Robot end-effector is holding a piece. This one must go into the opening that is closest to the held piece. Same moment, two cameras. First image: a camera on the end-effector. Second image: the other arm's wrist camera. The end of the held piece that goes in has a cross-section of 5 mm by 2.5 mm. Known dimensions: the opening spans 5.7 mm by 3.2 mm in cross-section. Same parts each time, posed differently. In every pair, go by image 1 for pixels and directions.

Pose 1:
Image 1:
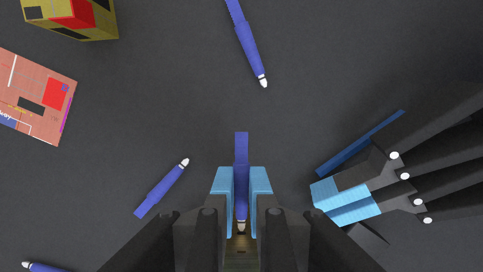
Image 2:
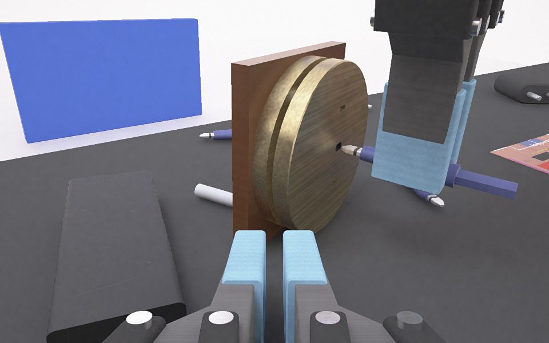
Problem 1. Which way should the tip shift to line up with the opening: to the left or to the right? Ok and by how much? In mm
0.0 mm
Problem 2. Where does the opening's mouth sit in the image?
(241, 233)

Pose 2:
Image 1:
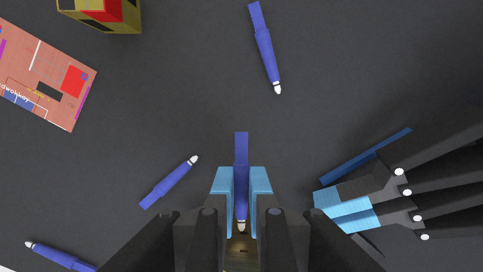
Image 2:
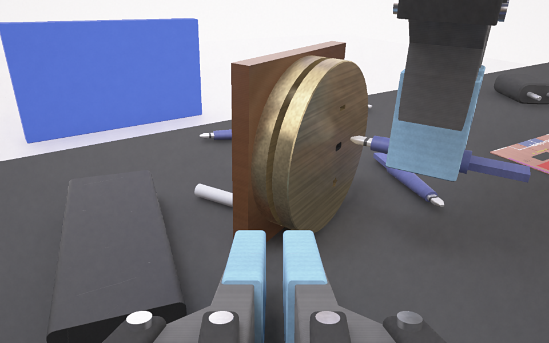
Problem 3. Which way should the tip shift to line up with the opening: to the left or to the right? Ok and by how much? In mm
Right, 1.8 mm
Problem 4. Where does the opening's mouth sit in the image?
(244, 232)

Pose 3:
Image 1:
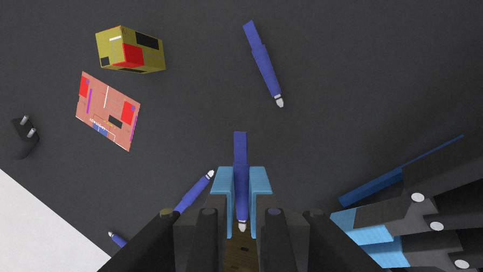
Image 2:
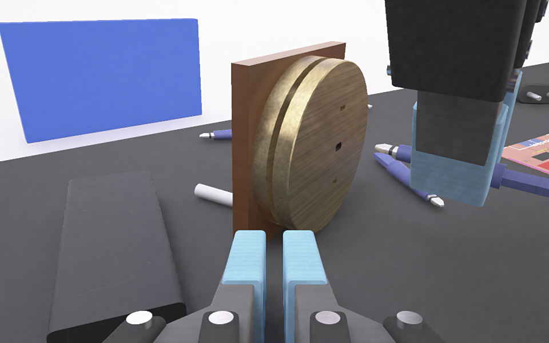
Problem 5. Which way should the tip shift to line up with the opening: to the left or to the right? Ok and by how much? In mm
Right, 1.2 mm
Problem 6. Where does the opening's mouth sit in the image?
(244, 249)

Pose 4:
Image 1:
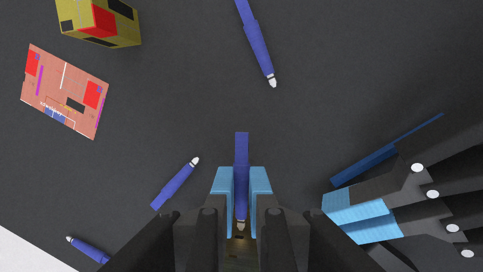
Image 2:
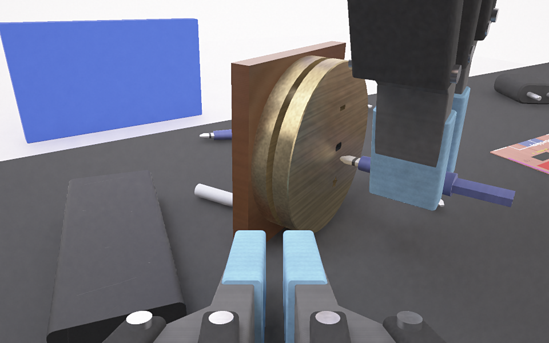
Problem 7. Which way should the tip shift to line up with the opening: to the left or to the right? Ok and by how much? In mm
Left, 1.0 mm
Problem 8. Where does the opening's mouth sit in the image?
(239, 237)

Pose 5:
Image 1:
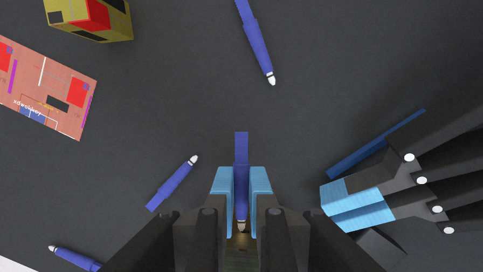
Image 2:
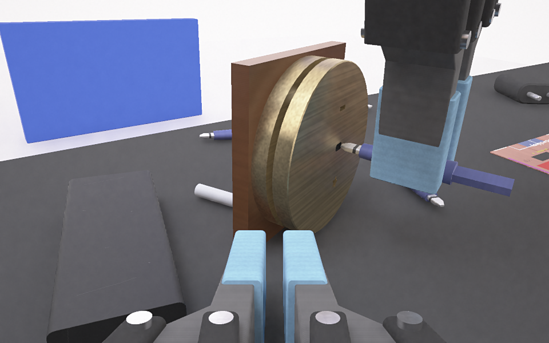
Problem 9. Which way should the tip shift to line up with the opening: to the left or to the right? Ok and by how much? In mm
Right, 2.4 mm
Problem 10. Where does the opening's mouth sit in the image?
(245, 231)

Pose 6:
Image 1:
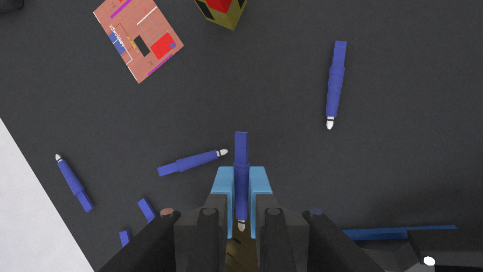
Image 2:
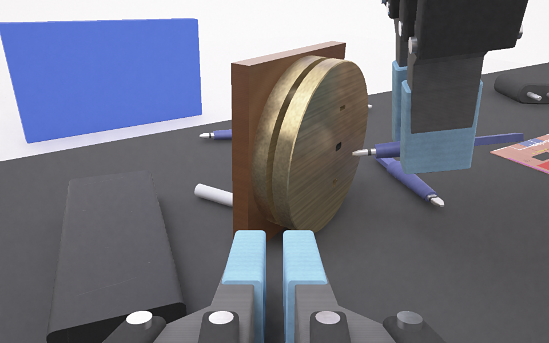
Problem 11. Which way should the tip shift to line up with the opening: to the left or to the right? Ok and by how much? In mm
Right, 0.9 mm
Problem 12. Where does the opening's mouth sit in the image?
(237, 240)
